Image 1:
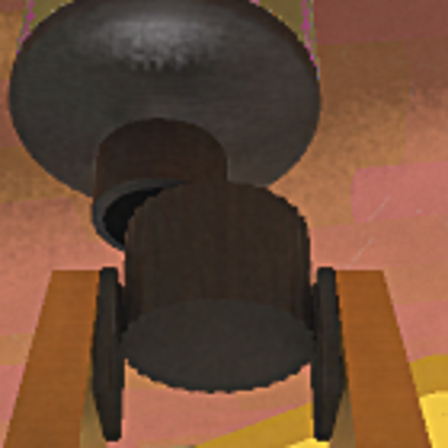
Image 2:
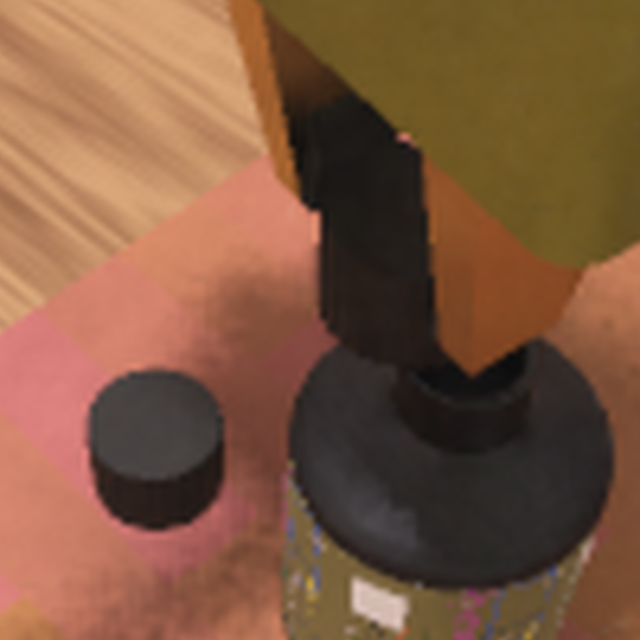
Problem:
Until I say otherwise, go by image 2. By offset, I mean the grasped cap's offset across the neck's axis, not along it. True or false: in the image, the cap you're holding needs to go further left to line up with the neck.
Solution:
False
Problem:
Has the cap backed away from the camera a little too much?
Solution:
Yes
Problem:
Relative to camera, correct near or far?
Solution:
Near
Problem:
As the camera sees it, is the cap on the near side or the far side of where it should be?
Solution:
the far side
